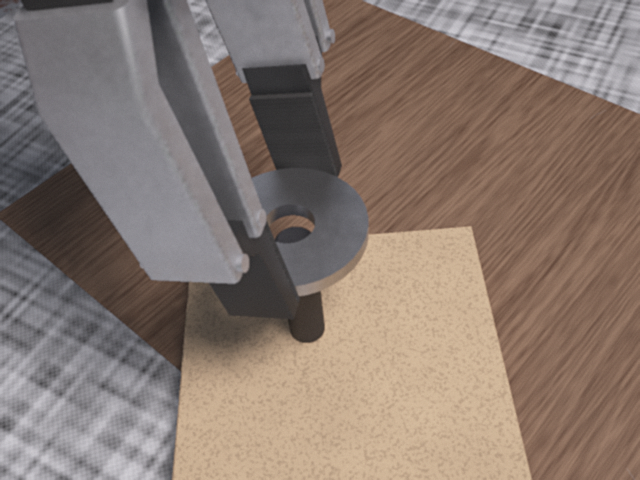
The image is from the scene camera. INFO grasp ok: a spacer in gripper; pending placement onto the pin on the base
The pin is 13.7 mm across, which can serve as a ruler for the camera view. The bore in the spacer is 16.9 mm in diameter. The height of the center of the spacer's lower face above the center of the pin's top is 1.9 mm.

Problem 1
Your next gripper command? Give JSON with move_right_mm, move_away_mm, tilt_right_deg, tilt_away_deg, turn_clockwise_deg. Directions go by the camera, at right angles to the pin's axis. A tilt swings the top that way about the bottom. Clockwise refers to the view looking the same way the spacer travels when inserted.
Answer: {"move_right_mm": 0.8, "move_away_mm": -0.6, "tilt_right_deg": 0, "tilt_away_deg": 0, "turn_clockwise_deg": 0}
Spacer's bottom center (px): x=290, y=234
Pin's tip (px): x=294, y=239
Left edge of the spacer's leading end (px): x=213, y=246
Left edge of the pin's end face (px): x=277, y=241
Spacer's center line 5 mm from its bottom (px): x=289, y=224
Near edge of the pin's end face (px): x=296, y=252
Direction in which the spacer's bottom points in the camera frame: [0.08, 0.65, 0.76]
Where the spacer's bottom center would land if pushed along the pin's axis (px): x=291, y=238
